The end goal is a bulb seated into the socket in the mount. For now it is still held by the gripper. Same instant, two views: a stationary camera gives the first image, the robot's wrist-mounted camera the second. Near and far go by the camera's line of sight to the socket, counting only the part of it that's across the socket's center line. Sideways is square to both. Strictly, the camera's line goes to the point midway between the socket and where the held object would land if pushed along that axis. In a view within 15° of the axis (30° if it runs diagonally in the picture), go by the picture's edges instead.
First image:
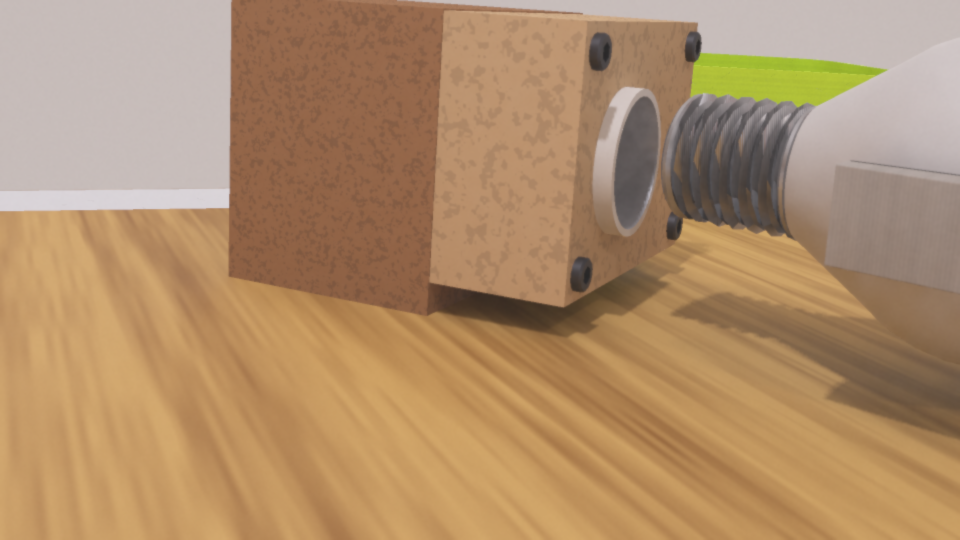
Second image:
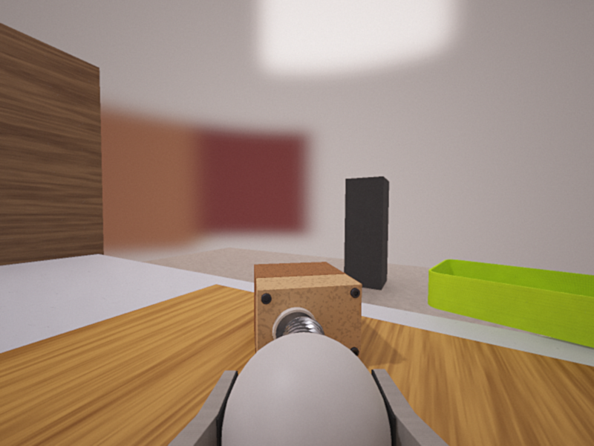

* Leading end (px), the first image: [691, 156]
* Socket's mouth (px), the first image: [637, 163]
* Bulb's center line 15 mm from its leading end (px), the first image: [760, 166]
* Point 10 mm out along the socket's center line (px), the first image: [685, 169]
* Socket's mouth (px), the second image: [296, 332]
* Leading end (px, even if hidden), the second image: [303, 336]
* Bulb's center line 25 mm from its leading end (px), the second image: [304, 361]
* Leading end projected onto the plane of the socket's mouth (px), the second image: [299, 328]
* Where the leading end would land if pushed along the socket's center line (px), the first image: [642, 150]

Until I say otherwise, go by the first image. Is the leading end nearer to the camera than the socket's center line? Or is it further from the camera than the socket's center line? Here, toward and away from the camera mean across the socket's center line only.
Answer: Further

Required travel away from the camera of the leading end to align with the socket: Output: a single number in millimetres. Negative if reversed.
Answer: -2.1

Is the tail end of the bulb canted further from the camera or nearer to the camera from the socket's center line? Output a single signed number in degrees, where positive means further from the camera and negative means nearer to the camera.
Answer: -13

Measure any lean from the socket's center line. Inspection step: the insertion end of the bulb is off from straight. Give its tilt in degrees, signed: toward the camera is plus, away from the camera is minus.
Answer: -13°

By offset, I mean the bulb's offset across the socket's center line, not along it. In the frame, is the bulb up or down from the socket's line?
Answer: It's up from the line in the frame.

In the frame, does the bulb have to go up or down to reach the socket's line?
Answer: It has to go down in the frame.

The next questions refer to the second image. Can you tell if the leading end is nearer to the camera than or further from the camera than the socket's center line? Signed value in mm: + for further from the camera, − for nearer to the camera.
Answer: -1.3

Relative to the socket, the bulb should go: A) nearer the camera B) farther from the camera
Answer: B
